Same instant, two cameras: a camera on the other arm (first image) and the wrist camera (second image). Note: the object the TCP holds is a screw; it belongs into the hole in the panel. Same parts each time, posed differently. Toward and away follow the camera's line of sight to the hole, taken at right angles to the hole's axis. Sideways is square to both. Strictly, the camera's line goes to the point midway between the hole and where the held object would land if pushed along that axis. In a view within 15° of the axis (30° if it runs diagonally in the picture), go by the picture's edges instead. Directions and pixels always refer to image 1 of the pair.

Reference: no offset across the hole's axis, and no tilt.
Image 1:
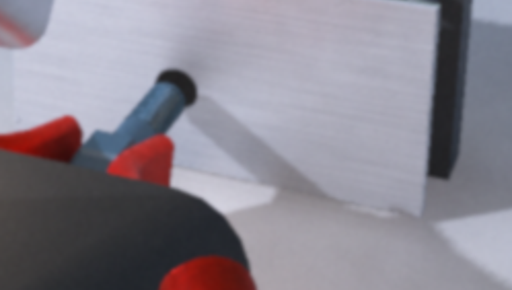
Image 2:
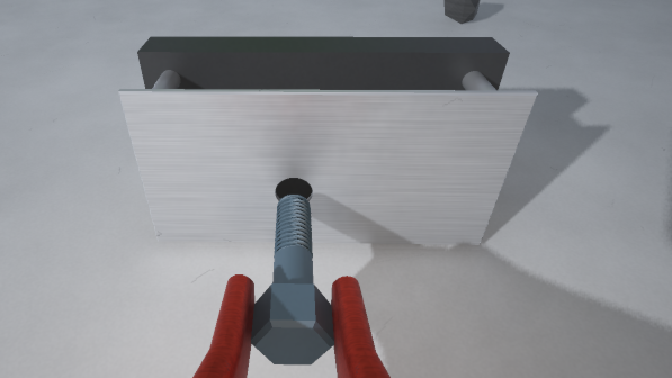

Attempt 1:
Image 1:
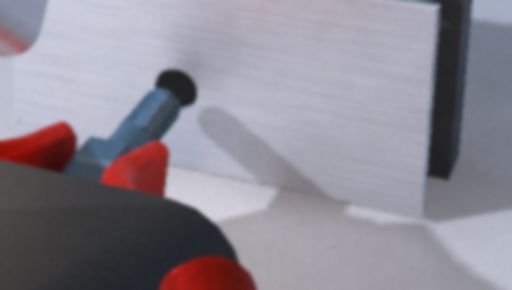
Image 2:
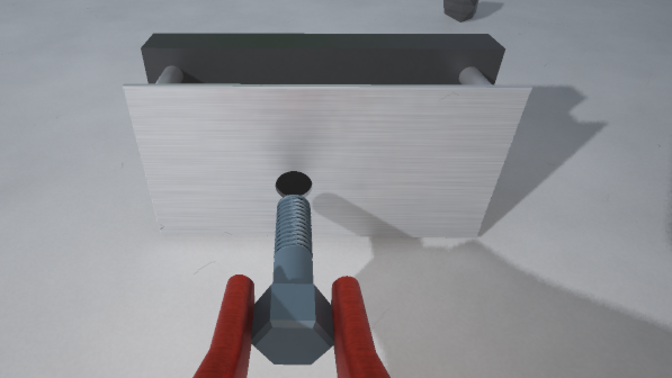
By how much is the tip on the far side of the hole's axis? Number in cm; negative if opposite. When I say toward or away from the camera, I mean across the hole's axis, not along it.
0.00
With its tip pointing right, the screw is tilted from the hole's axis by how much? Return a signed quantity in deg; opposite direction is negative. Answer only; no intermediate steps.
0.0
